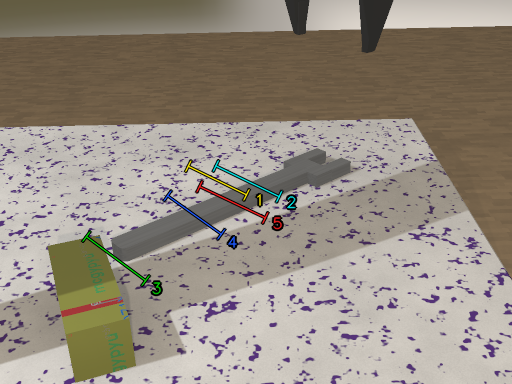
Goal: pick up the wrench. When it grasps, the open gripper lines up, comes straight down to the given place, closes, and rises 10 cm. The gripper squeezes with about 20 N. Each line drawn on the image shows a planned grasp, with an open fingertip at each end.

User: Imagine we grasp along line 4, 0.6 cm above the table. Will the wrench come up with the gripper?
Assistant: Yes
